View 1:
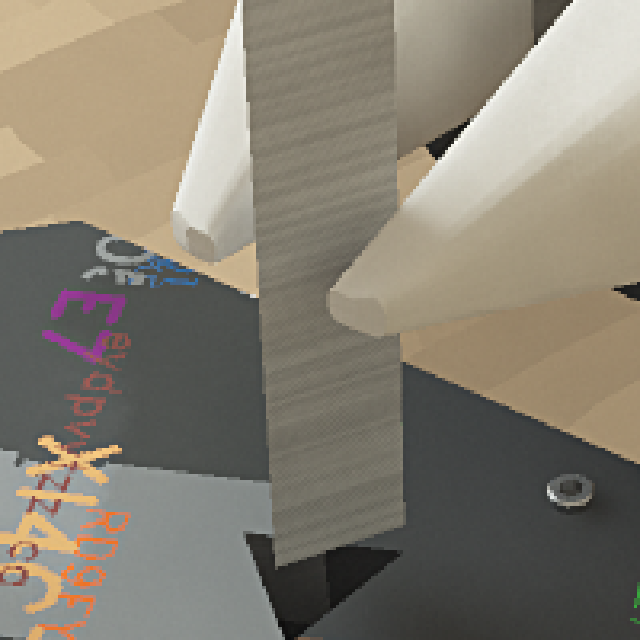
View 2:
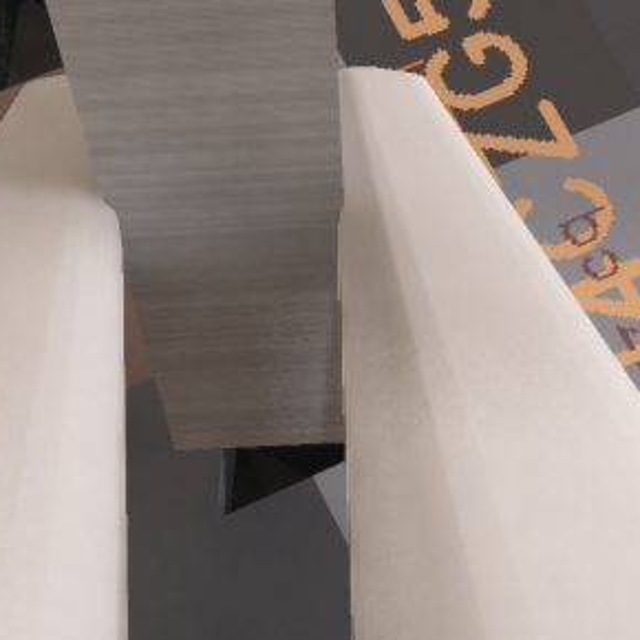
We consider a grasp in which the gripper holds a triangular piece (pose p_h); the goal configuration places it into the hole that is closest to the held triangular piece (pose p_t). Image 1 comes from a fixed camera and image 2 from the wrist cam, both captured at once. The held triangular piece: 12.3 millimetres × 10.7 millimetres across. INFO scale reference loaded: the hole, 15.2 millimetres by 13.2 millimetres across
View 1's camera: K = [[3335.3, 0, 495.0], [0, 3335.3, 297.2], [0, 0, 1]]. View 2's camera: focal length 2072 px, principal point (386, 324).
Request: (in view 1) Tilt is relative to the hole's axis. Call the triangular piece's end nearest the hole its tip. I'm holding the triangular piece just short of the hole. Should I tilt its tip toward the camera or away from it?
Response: Toward the camera.

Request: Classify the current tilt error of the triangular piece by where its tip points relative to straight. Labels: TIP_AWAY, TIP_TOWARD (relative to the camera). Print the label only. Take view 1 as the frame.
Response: TIP_AWAY

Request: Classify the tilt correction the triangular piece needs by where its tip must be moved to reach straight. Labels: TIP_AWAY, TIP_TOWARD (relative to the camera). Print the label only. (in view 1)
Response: TIP_TOWARD

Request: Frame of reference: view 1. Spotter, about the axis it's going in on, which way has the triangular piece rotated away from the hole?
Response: Clockwise

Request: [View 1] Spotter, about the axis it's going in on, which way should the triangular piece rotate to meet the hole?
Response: Counterclockwise

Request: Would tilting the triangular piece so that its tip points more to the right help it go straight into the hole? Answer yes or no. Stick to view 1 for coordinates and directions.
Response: yes

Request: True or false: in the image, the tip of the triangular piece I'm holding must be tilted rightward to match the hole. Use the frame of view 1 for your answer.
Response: True

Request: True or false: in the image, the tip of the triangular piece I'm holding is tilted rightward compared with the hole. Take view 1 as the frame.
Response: False

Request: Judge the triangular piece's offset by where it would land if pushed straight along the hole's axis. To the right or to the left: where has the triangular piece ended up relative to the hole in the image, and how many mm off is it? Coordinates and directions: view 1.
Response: To the right, 2 mm

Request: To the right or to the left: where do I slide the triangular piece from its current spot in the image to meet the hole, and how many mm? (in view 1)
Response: To the left, 2 mm
